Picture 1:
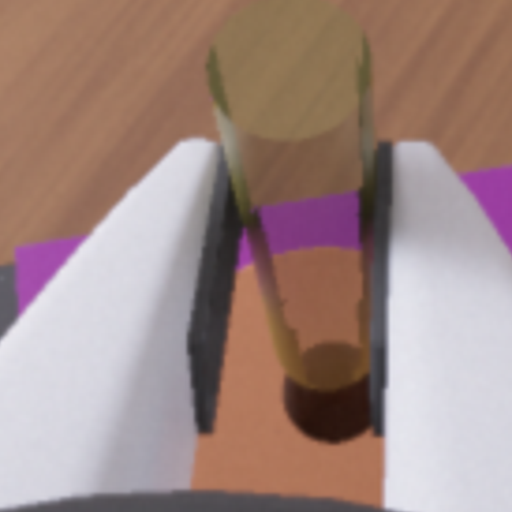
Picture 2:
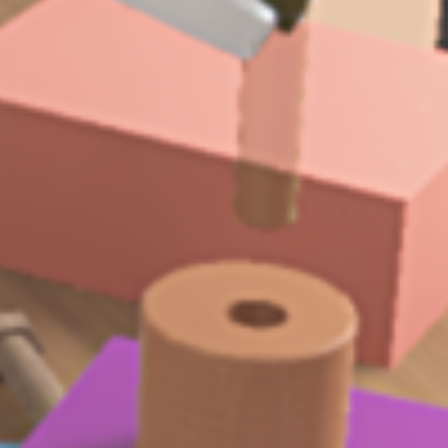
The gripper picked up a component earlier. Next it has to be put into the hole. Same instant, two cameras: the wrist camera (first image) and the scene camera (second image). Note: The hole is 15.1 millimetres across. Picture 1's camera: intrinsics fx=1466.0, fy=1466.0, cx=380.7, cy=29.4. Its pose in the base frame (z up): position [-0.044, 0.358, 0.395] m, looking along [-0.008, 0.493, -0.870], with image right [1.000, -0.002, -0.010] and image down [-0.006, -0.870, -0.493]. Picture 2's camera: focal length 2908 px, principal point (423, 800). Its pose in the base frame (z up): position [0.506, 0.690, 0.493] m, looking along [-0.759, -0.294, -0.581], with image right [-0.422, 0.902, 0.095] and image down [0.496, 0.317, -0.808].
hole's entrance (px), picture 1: (333, 391)
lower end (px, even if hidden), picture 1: (327, 338)
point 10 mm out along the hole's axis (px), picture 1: (331, 371)
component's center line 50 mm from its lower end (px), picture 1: (306, 184)
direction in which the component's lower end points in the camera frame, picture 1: [0.01, 0.49, 0.87]
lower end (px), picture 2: (263, 218)
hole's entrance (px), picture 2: (256, 314)
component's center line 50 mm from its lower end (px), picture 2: (278, 8)
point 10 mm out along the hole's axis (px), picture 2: (259, 275)
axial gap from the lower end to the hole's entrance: 24.4 mm
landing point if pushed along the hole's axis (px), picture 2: (257, 314)
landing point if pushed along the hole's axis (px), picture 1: (335, 390)
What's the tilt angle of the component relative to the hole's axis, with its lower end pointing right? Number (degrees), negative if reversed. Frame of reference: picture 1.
0
